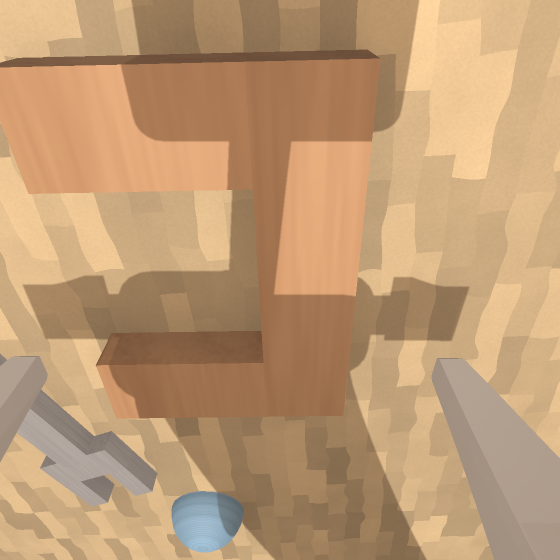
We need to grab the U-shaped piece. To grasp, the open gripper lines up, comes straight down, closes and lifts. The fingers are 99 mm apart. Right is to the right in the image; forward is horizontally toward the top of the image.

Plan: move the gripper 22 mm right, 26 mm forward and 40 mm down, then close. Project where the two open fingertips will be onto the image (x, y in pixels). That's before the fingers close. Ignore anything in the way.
(153, 203) and (485, 205)

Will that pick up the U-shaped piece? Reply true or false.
true
